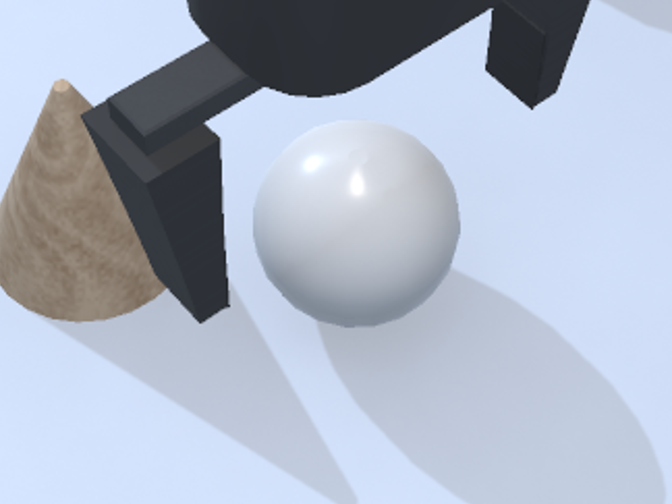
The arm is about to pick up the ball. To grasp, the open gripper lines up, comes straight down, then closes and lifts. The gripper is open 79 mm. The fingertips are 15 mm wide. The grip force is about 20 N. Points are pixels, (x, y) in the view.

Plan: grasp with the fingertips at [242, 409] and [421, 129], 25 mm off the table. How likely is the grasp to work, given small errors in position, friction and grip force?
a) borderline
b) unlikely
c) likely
c
